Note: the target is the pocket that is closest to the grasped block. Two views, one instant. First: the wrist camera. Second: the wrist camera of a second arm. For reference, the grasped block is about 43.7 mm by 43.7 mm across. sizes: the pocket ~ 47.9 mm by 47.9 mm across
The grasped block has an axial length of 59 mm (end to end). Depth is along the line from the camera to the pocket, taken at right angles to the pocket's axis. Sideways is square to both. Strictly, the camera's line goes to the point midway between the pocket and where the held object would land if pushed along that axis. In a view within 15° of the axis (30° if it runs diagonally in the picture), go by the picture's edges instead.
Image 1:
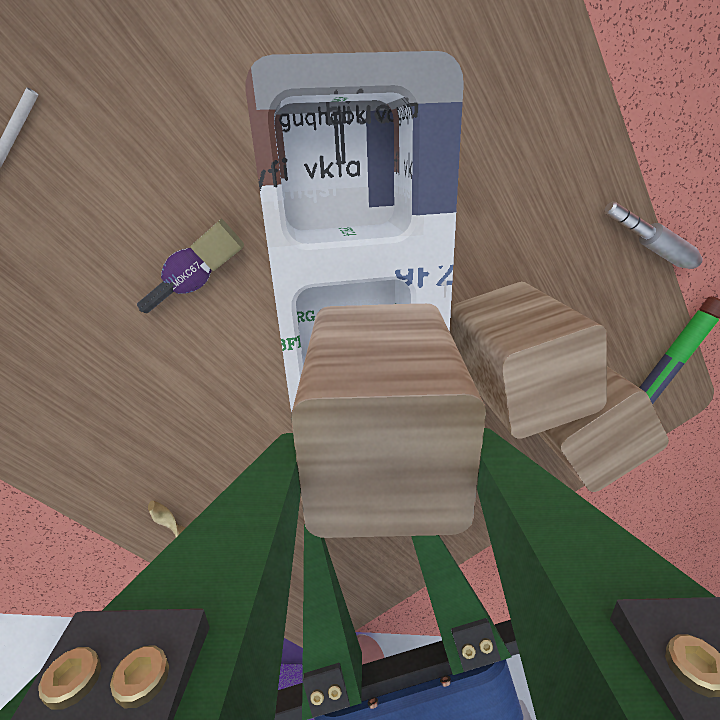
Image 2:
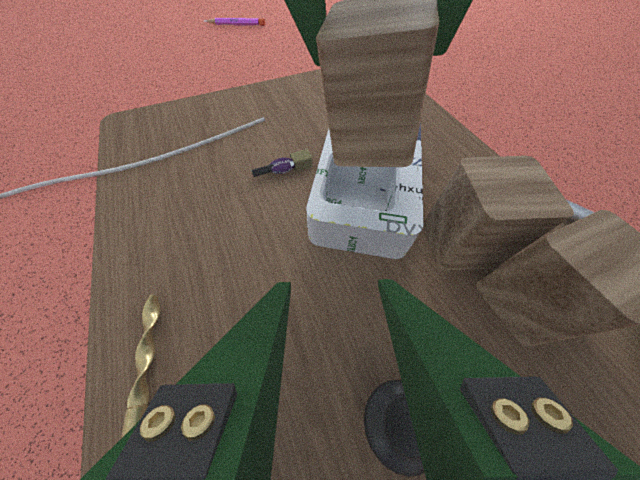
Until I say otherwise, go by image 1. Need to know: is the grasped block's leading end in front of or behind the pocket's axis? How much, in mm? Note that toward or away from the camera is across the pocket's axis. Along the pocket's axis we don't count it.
in front, 2 mm
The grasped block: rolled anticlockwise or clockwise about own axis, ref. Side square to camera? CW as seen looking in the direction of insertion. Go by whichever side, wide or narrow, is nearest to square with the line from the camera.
clockwise
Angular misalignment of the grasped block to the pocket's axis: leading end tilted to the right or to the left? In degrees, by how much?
right, 9°
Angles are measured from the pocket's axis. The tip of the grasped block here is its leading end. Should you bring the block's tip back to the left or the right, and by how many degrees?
The left, 9°
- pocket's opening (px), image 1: [357, 339]
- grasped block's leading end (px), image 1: [378, 361]
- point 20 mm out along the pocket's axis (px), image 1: [365, 360]
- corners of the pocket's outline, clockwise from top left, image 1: [294, 290], [412, 279], [411, 381], [306, 394]
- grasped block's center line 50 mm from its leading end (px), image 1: [386, 448]
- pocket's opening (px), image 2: [361, 178]
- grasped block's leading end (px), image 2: [374, 142]
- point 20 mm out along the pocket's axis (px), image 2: [366, 154]
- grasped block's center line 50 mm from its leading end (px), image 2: [377, 40]
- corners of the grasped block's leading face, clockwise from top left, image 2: [344, 121], [413, 119], [412, 167], [332, 166]
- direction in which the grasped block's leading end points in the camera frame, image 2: [0.16, 0.54, 0.83]
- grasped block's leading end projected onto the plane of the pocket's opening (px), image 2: [367, 176]
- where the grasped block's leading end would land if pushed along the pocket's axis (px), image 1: [365, 331]
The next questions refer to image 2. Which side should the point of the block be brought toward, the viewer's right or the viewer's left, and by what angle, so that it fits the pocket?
The viewer's left, 10°
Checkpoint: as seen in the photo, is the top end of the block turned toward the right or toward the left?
left
